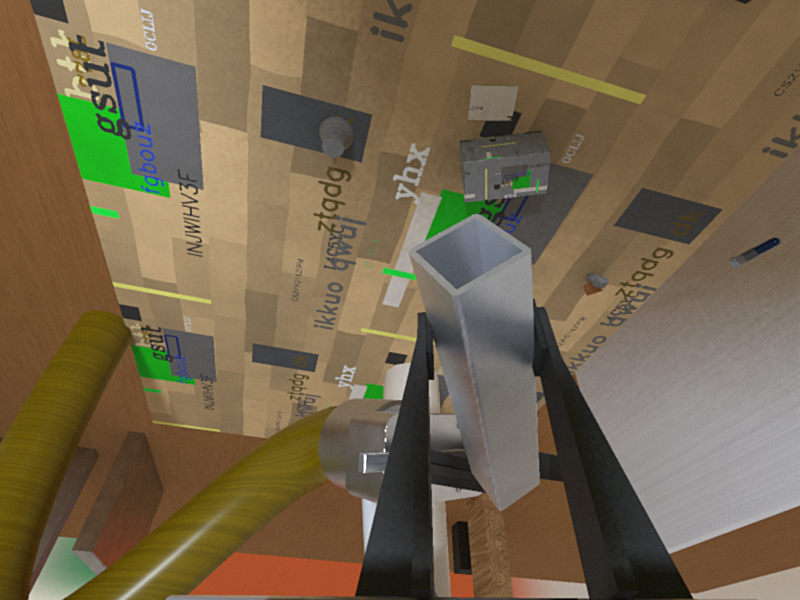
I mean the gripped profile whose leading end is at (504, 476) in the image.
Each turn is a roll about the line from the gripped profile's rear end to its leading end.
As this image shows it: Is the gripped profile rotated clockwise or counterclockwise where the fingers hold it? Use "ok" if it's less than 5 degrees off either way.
Counterclockwise

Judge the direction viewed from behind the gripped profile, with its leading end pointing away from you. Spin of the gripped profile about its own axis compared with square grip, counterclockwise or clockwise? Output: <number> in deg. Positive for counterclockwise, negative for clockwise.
30

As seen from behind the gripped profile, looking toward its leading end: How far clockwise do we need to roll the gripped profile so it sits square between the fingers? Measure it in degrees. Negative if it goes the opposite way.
30
